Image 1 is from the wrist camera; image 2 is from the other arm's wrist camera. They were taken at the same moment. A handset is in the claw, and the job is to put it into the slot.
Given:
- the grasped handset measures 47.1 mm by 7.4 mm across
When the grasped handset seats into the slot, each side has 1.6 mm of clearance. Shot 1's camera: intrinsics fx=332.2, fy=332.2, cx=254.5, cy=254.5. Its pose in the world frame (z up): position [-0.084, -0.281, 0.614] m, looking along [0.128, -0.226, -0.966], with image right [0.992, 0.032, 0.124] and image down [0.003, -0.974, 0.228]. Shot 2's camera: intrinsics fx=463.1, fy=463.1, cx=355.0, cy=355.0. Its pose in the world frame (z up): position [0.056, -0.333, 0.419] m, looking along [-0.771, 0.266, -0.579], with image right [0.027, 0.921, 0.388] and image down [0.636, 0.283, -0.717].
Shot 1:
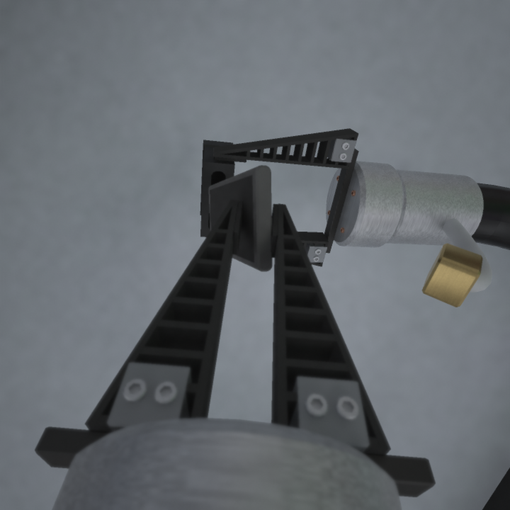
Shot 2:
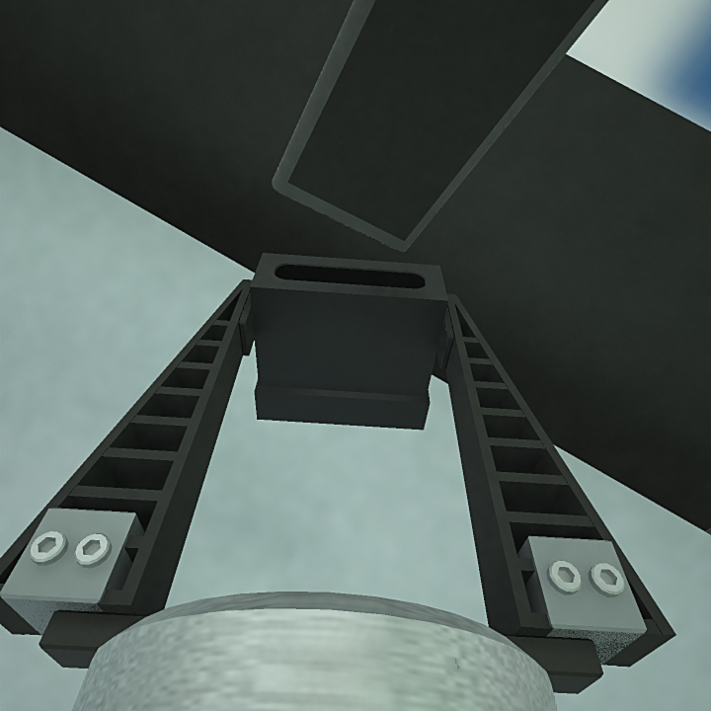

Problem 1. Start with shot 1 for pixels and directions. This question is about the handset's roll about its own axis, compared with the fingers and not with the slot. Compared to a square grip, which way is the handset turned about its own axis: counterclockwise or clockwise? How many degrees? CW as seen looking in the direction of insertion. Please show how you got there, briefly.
Across its leading end, its midline runs from [213, 186] to [215, 247]
Square in the fingers, that would run from [216, 187] to [212, 247]
So it's rolled about 6° counterclockwise
=> 6° counterclockwise
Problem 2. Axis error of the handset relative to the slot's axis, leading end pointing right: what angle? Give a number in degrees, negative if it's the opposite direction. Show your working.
Leading end at [214, 217]
50 mm back along its center line: [231, 218]
If it were straight, that would be at [214, 253]
The difference has a component of 17.4 px right
At about 1.64 px/mm, that's 17.4 / 1.64 = 10.6 mm
Its rear end leans asin(10.6 / 50) = 12° that way, so its leading end points left
=> -12
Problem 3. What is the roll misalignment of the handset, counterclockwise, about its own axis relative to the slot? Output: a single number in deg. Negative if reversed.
3
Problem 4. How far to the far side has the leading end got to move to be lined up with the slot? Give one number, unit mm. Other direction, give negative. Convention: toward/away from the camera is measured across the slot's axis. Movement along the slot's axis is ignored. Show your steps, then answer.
Shot 1: leading end at [214, 217], slot at [216, 202]
Shot 2: leading end at [341, 218], slot at [350, 275]
Let g be the gap along the axis, d the offset away from shot 1's camera, and s the offset to the right in shot 1
s ≈ -2.0 mm
In shot 1 it looks 11.0 mm out along the axis: 0.4 g + 0.92 d + 0.01 s = 11.0
In shot 2 it looks 17.3 mm out along the axis: 0.87 g - 0.04 d - 0.49 s = 17.3
Solving: g = 18.9 mm, d = 3.7 mm
=> -3.7
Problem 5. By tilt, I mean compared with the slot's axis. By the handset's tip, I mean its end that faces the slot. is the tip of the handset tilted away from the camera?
yes
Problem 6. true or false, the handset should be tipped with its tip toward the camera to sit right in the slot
true
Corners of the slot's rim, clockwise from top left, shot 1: [211, 171], [225, 172], [221, 231], [208, 230]
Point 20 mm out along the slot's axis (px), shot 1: [216, 213]
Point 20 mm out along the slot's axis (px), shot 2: [354, 218]
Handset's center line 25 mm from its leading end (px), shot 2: [384, 150]
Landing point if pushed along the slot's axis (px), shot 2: [339, 272]
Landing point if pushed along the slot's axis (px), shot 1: [214, 207]
